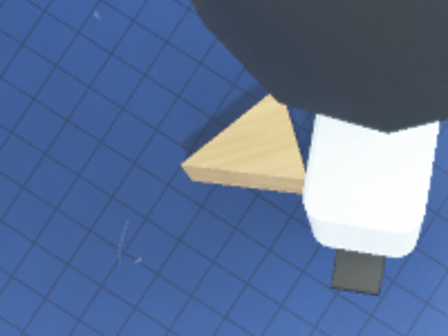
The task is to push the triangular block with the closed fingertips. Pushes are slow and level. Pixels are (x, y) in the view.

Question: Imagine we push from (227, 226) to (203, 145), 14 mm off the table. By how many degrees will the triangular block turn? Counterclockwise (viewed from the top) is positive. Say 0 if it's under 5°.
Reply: -46
